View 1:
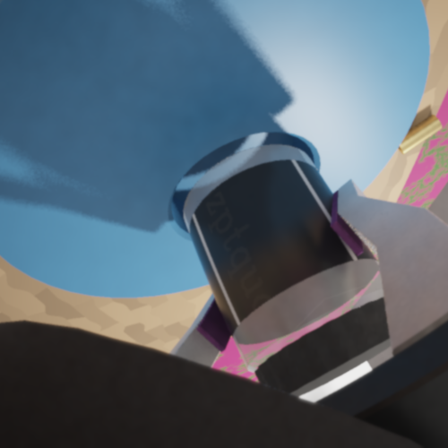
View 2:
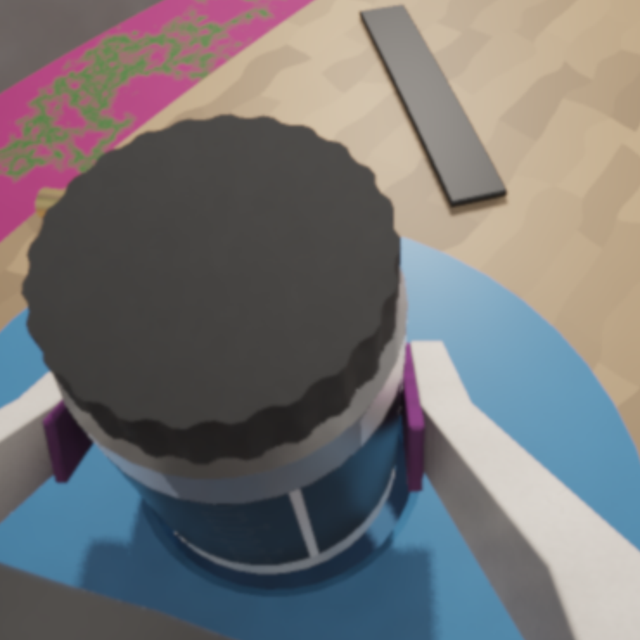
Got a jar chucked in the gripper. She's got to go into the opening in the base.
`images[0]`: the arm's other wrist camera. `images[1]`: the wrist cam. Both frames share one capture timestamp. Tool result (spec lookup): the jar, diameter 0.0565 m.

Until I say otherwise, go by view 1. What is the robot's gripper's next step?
It's lined up and straight, so guide it straight in.
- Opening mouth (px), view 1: [247, 195]
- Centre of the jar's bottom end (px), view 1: [249, 193]
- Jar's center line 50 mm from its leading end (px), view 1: [305, 301]
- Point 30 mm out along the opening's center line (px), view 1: [279, 255]
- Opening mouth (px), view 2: [276, 452]
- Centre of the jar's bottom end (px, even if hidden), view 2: [271, 454]
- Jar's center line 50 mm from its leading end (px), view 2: [235, 345]
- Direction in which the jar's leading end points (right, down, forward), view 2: [0.03, 0.60, 0.80]
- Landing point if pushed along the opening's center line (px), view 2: [271, 454]
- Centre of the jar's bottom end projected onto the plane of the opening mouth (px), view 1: [248, 193]
